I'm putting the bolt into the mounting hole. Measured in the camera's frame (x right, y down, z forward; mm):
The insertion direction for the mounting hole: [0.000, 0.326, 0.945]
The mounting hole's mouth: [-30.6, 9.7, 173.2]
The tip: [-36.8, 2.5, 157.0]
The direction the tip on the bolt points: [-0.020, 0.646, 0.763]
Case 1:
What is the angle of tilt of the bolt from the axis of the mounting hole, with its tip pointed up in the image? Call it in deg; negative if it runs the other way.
-21.2

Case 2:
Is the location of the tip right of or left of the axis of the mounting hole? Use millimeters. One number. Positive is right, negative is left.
-6

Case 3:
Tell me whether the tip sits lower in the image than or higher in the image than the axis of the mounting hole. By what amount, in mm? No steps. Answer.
higher, 1 mm

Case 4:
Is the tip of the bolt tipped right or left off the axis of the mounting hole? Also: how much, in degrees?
left, 1.2 degrees
